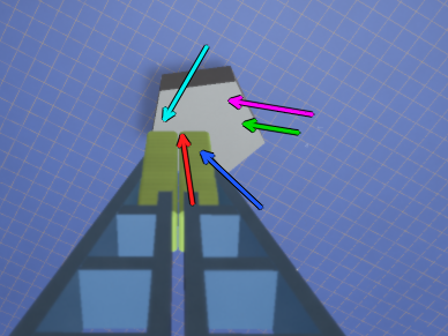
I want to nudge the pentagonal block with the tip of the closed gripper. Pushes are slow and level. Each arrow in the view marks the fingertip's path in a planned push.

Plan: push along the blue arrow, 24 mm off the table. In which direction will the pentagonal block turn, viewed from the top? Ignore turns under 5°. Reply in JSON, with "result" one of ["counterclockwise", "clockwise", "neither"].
{"result": "clockwise"}
